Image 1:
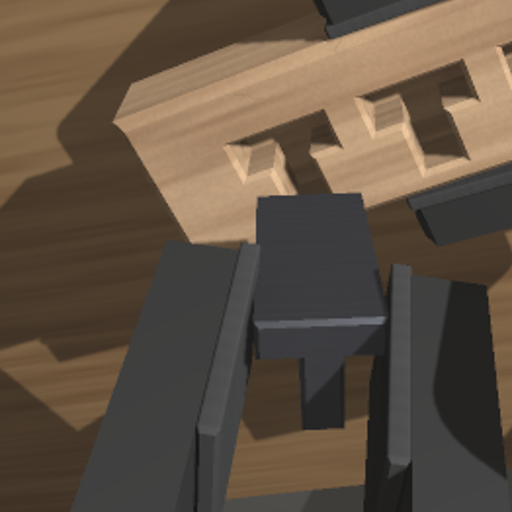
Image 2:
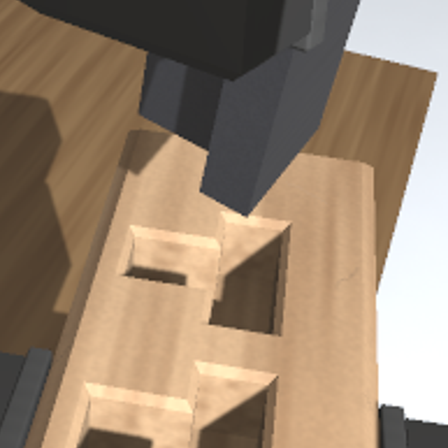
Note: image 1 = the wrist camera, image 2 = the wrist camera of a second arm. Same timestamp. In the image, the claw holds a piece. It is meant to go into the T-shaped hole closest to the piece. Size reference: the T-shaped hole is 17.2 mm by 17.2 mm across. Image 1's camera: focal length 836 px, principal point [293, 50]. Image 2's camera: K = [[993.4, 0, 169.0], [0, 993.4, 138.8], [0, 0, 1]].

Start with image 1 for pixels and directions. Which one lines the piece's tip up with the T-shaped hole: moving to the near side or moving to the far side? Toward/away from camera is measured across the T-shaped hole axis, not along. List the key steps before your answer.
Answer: Image 1: tip at [310, 238], T-shaped hole at [295, 171]
Image 2: tip at [215, 139], T-shaped hole at [204, 262]
Let g be the gap along the axis, d the offset away from image 1's camera, and s the offset to the right in image 1
s ≈ 3.3 mm
In image 1 it looks 9.8 mm out along the axis: 0.55 g + 0.83 d - 0.02 s = 9.8
In image 2 it looks -0.4 mm across the axis (right is positive): -0.87 d - 0.5 s = -0.4
Solving: g = 20.1 mm, d = -1.4 mm
Answer: far side

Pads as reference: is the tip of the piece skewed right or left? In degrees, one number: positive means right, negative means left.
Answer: -7

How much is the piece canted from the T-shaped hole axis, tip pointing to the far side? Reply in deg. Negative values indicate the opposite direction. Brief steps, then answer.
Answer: If it were straight, the piece would be seen about 38° from end-on
It's seen about 31° from end-on
Its back end leans 38 - 31 = 7° to the near side, so its tip points to the far side
Answer: 7

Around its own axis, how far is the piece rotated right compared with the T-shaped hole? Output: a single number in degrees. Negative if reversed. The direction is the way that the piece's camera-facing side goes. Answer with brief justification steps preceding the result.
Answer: Across its tip, its midline runs from [262, 240] to [357, 236]
Matched to the T-shaped hole, that would run from [266, 256] to [353, 220]
So it's rolled about 22° right
Answer: 22

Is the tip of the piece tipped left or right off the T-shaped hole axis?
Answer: left

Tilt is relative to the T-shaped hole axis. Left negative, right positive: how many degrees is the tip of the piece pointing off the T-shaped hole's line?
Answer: -4°

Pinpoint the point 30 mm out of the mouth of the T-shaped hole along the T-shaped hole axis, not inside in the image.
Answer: [283, 290]

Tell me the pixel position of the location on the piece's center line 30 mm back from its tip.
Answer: [322, 373]

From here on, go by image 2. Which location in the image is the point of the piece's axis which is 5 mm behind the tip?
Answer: [224, 102]

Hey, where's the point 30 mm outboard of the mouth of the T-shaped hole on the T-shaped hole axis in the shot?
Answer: [232, 33]

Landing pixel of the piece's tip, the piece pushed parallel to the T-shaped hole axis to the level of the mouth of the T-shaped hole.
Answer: [197, 283]

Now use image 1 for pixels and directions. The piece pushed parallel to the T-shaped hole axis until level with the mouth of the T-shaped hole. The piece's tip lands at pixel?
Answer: [314, 165]
